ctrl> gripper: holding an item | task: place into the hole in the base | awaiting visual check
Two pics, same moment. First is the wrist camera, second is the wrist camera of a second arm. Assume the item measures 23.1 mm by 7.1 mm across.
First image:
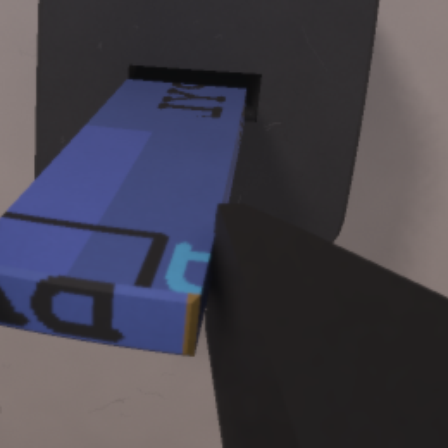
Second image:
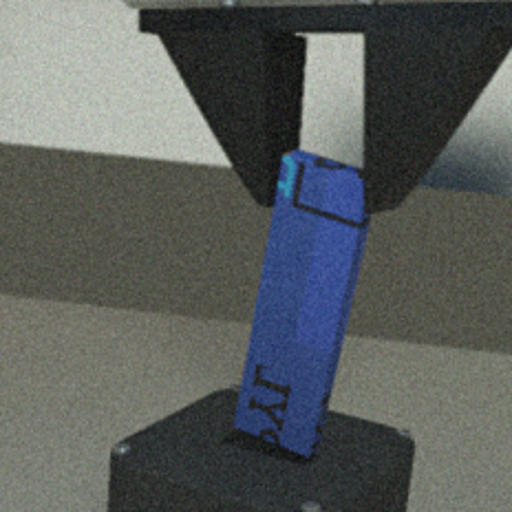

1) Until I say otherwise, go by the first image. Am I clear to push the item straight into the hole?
No. Tilt the item's tail end 7° right and 5° to the far side, pivoting on its tip. Shift the item 1.5 mm right. Then push it straight in.
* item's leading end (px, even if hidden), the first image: (185, 101)
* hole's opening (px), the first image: (193, 94)
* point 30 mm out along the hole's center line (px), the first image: (194, 157)
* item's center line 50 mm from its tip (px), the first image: (134, 200)
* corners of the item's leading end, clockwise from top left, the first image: (131, 82), (242, 91), (240, 120), (129, 110)
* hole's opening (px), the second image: (269, 447)
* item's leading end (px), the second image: (276, 438)
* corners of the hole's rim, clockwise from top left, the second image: (219, 441), (236, 430), (320, 454), (303, 466)
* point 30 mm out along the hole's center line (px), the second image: (279, 344)
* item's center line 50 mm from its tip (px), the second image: (310, 270)
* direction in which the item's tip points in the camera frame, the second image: [-0.16, 0.88, 0.44]
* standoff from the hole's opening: 3.1 mm
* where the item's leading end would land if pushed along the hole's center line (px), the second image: (275, 448)
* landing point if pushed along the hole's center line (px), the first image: (185, 95)
